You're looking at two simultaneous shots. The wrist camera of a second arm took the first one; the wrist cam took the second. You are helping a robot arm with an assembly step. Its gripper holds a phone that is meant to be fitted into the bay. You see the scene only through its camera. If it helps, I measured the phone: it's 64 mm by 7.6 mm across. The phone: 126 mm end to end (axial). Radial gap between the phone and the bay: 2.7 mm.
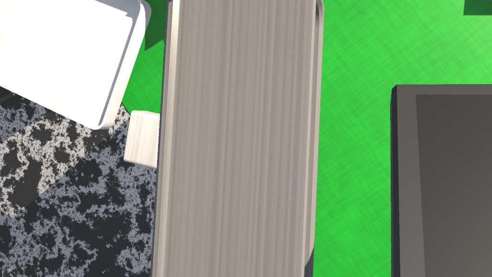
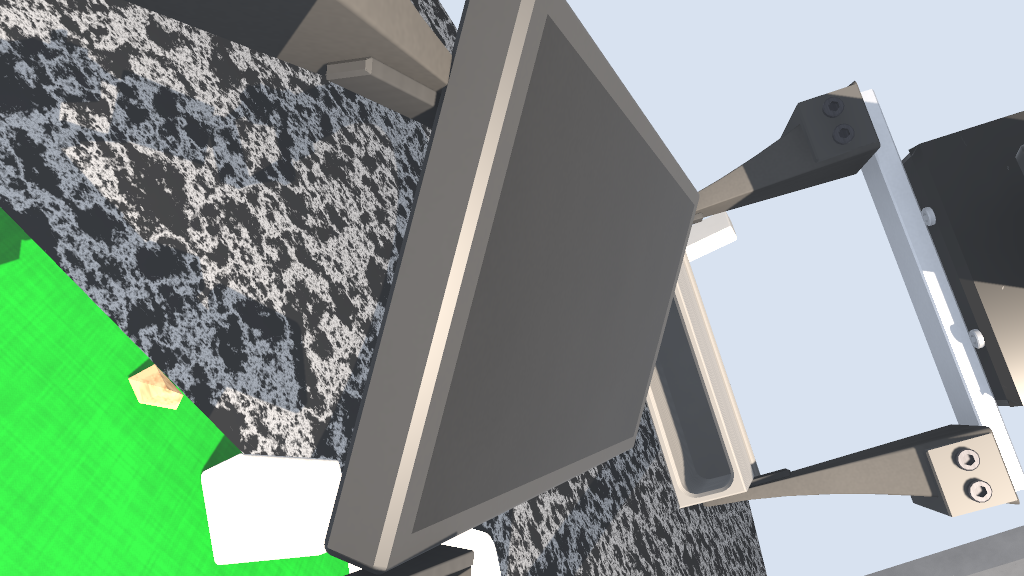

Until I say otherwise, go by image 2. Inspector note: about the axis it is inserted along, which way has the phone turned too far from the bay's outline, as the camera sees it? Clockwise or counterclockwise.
clockwise

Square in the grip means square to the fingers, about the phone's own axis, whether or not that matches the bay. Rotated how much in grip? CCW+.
-12.4°

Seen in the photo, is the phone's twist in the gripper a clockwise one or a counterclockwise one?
It's a clockwise twist.

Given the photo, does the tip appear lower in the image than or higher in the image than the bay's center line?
higher

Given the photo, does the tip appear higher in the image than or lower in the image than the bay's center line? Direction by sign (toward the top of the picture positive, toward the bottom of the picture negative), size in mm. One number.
10

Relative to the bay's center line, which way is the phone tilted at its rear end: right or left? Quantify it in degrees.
0.0°

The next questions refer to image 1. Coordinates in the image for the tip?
(391,213)

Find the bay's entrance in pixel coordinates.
(313,159)

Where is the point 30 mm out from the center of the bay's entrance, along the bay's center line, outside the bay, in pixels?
(468,167)

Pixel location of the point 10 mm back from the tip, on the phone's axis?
(447,218)

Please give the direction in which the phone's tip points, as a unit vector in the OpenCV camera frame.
[-0.96, -0.04, 0.29]

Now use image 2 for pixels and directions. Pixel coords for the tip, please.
(652,317)

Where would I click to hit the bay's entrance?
(667,359)

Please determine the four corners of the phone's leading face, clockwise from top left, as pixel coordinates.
(673,192), (696,196), (630,444), (608,437)

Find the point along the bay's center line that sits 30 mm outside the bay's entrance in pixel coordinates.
(645,359)

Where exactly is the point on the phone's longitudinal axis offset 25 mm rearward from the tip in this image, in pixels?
(631,312)

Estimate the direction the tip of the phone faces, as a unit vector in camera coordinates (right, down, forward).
[0.34, 0.08, 0.94]

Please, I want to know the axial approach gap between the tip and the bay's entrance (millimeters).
16 mm

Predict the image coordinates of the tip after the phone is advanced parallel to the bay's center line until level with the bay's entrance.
(663,320)

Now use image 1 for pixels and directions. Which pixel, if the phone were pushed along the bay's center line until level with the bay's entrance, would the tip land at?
(310,206)

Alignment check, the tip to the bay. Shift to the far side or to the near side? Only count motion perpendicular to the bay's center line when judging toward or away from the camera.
far side

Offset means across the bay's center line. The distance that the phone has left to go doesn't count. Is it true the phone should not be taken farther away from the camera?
No
